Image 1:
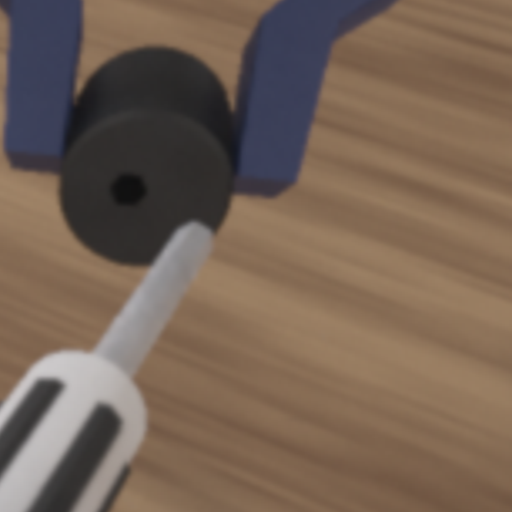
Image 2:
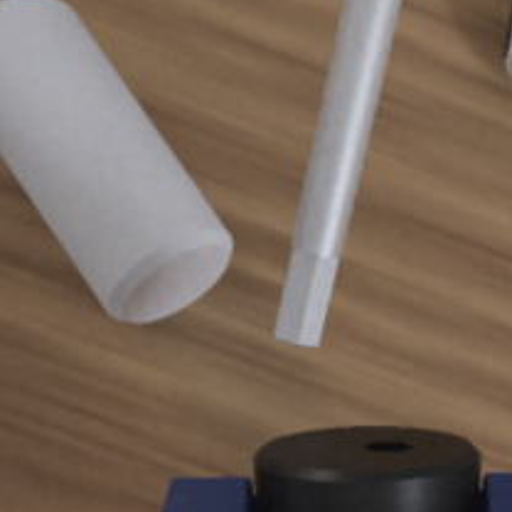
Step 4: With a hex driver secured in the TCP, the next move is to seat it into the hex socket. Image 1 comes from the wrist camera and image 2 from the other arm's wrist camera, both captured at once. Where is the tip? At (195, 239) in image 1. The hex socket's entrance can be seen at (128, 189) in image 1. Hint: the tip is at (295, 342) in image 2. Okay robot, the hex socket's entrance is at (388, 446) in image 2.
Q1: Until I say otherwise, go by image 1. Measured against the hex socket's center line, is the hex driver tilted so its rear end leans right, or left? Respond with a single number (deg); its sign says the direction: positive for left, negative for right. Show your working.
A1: Tip at (195, 239)
50 mm back along its center line: (77, 417)
If it were straight, that would be at (189, 471)
The difference has a component of 115.5 px left
At about 9.19 px/mm, that's 115.5 / 9.19 = 12.6 mm
Its rear end leans asin(12.6 / 50) = 15° that way, so its tip points right
So: 15
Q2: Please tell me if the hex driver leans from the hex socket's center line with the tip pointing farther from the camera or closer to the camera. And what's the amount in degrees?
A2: 6° farther
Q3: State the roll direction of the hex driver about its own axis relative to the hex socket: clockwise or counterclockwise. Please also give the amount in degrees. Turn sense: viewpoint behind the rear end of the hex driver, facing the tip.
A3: 20° clockwise
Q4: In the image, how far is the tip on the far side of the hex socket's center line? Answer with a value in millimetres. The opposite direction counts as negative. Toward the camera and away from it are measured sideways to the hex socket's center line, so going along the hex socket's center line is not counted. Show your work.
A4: Image 1: tip at (195, 239), hex socket at (128, 189)
Image 2: tip at (295, 342), hex socket at (388, 446)
Let g be the gap along the axis, d the offset away from image 1's camera, and s the offset to the right in image 1
s ≈ 10.1 mm
In image 1 it looks 6.0 mm out along the axis: 0.46 g + 0.88 d - 0.05 s = 6.0
In image 2 it looks 11.7 mm out along the axis: 0.98 g + 0.21 d - 0.03 s = 11.7
Solving: g = 12.0 mm, d = 1.1 mm
So: 1.1
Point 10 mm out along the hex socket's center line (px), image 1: (124, 223)
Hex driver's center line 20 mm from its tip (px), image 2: (337, 156)
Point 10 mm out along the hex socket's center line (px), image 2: (387, 359)
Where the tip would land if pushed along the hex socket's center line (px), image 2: (299, 448)
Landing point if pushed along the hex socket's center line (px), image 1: (196, 197)
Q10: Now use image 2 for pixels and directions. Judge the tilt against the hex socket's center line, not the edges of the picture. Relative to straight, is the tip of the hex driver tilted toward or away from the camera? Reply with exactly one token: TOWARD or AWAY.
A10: AWAY
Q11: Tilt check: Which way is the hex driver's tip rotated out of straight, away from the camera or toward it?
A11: The tip is rotated 5° away from the camera.
